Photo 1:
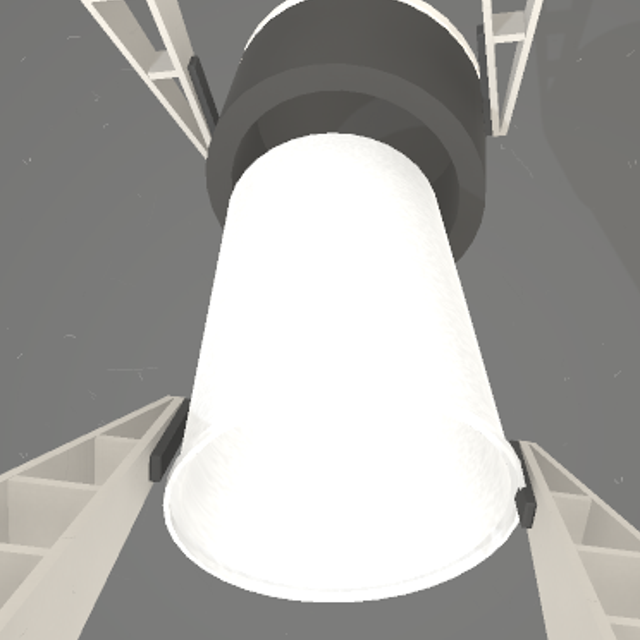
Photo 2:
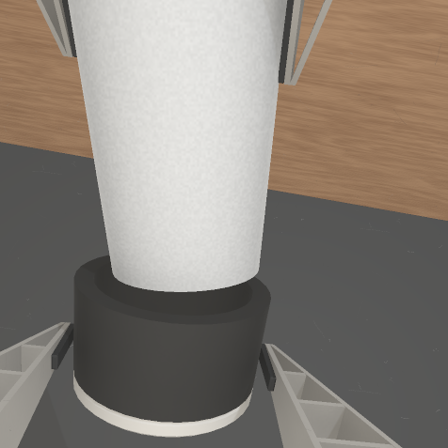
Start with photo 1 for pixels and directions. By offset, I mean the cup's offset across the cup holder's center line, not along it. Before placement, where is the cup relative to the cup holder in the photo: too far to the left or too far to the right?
It's too far to the left.

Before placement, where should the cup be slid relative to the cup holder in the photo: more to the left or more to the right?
It should be slid more to the right.

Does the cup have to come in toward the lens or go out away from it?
in

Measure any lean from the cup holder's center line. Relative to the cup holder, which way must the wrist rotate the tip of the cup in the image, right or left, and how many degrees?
Right, 8 degrees

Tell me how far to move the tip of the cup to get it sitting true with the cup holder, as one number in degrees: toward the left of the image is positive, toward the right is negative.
-8°
